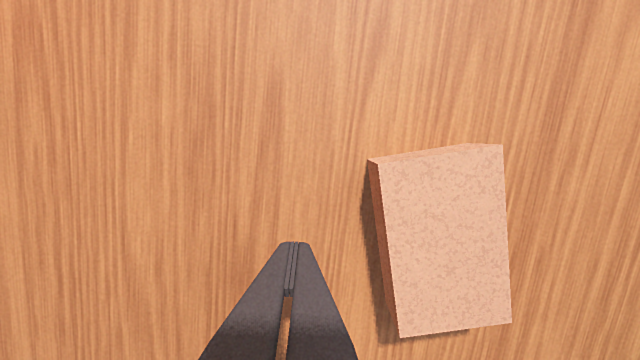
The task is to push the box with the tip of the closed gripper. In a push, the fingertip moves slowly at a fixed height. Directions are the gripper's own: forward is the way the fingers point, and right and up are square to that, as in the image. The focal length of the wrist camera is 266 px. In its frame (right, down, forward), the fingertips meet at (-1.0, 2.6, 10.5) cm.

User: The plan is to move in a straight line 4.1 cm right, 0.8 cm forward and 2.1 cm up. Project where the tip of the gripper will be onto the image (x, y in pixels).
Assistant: (401, 191)

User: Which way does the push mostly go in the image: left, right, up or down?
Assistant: right

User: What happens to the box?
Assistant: It slides, and turns clockwise by about 25° (seen from above).

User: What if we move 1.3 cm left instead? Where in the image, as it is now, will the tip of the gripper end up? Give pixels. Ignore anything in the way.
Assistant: (262, 243)

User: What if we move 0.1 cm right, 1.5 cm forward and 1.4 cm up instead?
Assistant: (299, 195)

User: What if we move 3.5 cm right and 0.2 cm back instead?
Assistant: (384, 251)
